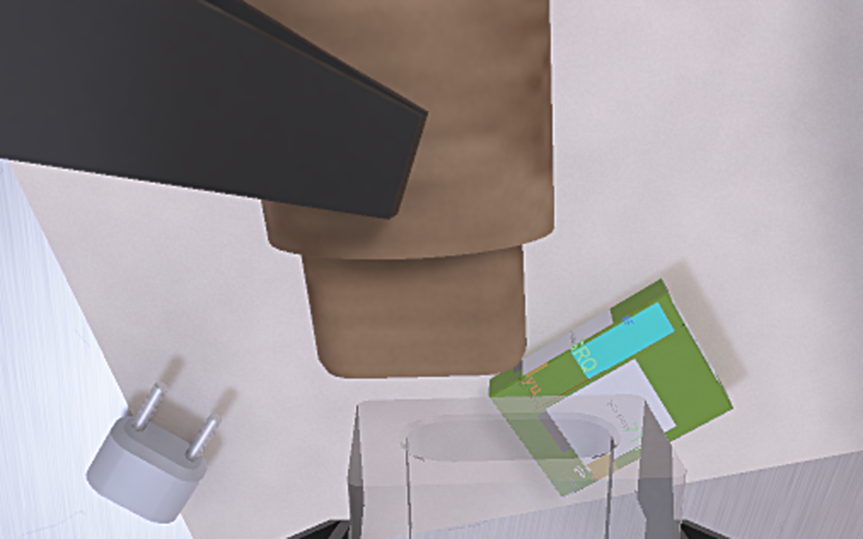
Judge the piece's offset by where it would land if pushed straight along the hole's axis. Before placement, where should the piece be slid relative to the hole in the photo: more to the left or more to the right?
It should be slid more to the right.
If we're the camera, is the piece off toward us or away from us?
toward us
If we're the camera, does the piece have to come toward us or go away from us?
away from us
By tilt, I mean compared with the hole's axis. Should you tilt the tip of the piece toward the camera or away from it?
toward
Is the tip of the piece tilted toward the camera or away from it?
away
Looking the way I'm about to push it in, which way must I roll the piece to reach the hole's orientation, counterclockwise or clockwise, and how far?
Counterclockwise, 7.3°.
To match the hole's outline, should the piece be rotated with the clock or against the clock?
against
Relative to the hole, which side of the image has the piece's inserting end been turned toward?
Right
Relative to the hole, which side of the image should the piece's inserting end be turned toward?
Left
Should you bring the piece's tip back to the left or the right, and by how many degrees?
The left, 3.5°
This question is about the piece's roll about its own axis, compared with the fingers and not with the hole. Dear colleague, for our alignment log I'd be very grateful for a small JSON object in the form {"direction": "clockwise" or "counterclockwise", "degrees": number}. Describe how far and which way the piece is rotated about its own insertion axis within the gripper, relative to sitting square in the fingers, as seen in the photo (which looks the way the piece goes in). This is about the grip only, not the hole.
{"direction": "counterclockwise", "degrees": 5.0}
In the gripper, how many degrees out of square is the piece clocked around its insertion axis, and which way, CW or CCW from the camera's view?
5.0° CCW
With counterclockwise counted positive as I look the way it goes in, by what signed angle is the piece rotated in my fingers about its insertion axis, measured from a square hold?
5.0°
